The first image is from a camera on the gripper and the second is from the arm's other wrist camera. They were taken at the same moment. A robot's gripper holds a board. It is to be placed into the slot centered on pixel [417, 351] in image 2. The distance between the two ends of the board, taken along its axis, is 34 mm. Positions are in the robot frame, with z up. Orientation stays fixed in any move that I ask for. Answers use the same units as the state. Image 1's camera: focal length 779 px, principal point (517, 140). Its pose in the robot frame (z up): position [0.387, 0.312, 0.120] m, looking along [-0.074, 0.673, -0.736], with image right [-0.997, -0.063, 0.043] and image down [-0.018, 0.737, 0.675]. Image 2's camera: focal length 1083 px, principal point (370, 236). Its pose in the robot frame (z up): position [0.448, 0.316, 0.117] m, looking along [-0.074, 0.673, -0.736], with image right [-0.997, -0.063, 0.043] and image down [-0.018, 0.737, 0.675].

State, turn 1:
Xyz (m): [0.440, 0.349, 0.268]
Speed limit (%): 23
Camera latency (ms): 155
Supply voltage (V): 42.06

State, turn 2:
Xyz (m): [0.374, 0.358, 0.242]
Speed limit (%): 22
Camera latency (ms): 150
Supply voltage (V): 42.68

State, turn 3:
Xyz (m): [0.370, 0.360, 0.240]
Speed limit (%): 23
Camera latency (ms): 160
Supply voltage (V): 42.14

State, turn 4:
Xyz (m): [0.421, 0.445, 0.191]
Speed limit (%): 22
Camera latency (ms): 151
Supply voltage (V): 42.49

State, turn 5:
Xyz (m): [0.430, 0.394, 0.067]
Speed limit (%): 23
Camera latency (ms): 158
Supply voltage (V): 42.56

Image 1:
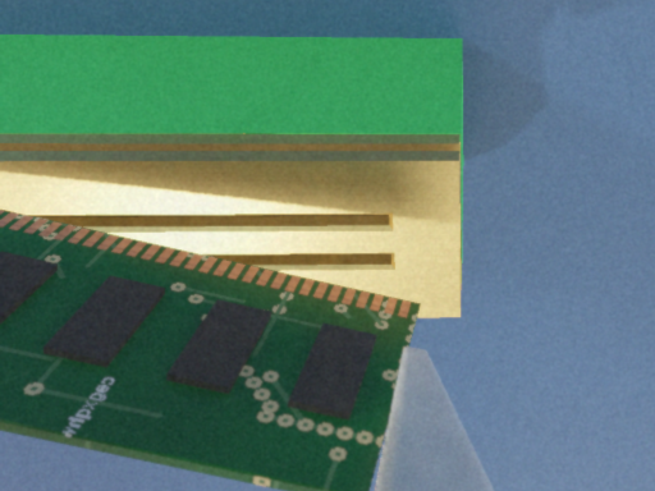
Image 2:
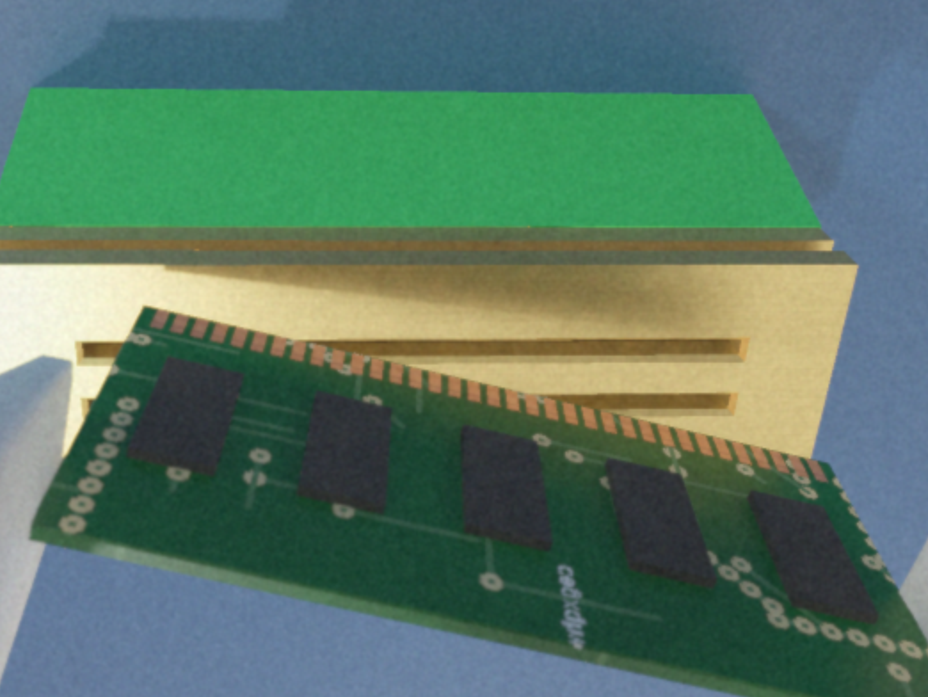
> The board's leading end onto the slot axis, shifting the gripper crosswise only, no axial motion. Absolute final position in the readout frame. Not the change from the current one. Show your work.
Now at [0.430, 0.394, 0.067]
Move by [0.006, 0.001, 0.000]
x: 0.430 + 0.006 = 0.436
y: 0.394 + 0.001 = 0.395
z: 0.067 + 0.000 = 0.067
So: [0.436, 0.395, 0.067]
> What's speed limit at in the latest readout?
23%
